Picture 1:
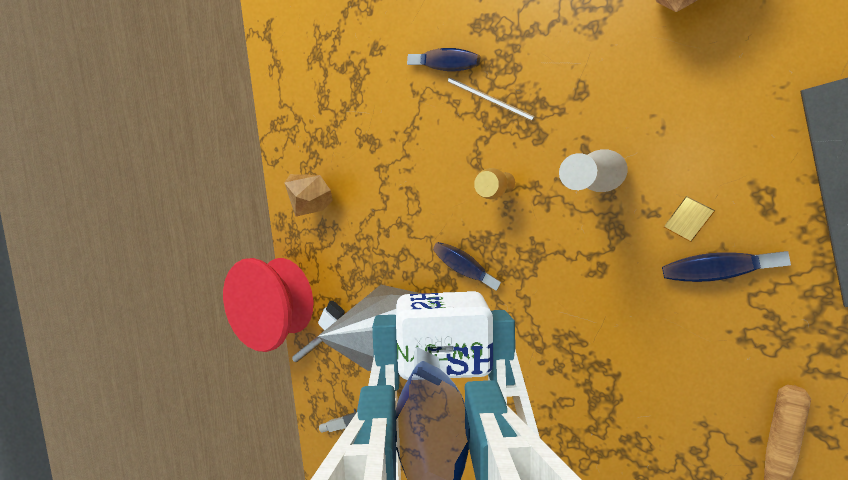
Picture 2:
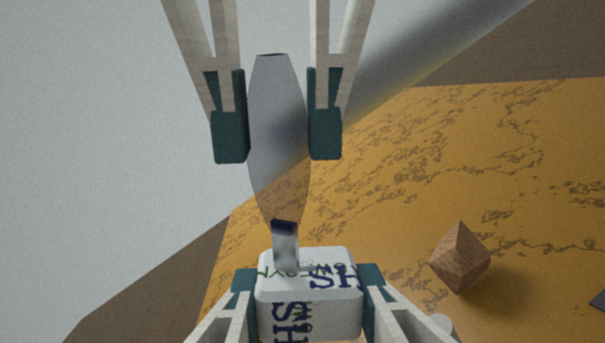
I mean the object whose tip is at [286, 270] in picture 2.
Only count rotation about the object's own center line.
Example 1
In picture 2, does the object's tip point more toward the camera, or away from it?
away

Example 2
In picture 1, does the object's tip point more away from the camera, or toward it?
away

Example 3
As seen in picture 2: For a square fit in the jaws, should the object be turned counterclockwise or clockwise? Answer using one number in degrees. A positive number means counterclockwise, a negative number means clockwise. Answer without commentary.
+29.2
